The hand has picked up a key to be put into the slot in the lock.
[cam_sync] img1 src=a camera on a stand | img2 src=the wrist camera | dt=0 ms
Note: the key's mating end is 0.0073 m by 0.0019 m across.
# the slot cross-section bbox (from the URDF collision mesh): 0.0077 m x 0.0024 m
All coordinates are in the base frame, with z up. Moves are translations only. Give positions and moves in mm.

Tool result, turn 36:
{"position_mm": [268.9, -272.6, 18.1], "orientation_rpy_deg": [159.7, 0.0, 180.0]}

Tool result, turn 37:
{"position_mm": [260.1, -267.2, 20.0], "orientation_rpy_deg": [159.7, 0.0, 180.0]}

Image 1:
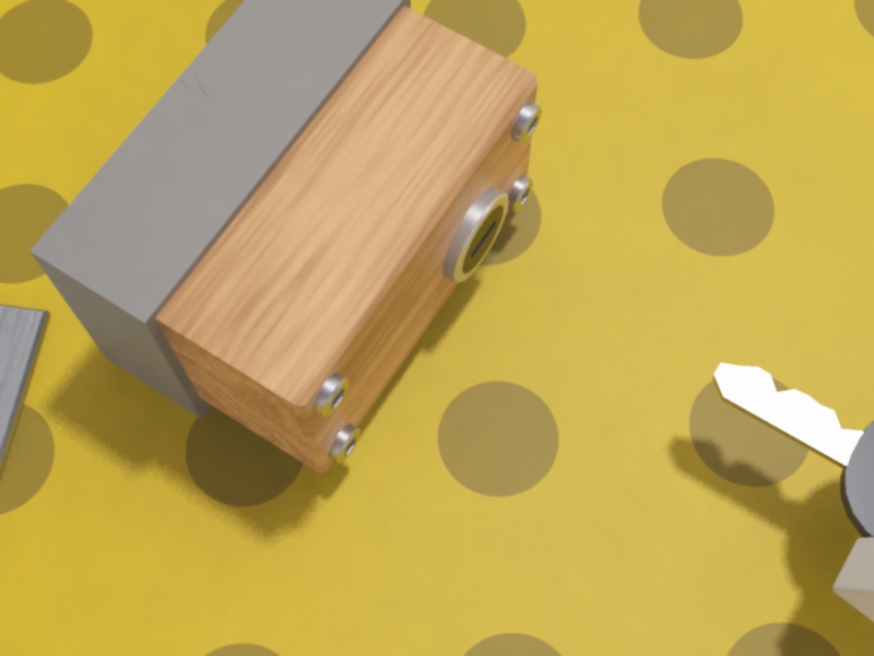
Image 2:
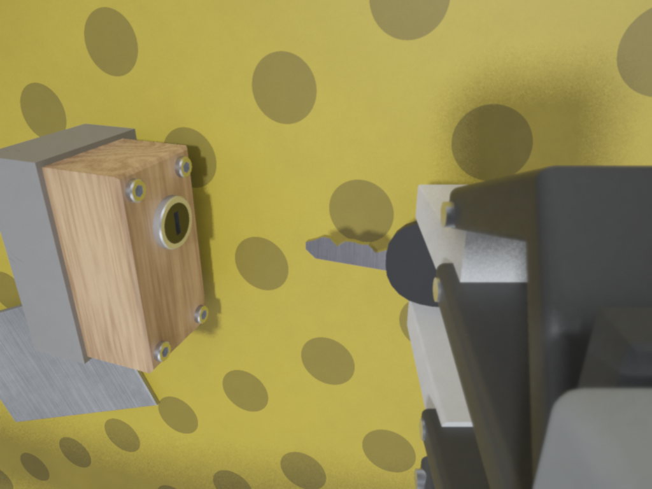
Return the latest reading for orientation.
[159.7, 0.0, 180.0]
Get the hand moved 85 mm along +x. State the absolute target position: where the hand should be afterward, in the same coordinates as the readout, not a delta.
[345.1, -267.2, 20.0]
